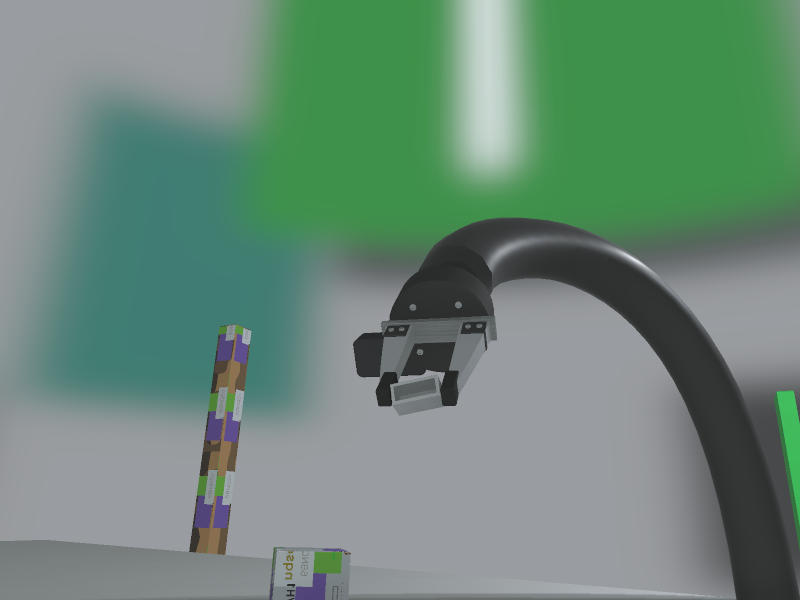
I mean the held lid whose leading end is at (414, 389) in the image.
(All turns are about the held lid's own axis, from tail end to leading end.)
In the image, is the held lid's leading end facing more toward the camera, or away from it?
Toward
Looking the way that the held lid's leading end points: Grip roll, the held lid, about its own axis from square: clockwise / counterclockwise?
Clockwise
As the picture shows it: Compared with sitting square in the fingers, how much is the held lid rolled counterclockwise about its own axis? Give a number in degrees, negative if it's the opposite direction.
11.8
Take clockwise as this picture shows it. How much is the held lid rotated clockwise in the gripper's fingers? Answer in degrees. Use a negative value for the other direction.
-11.8
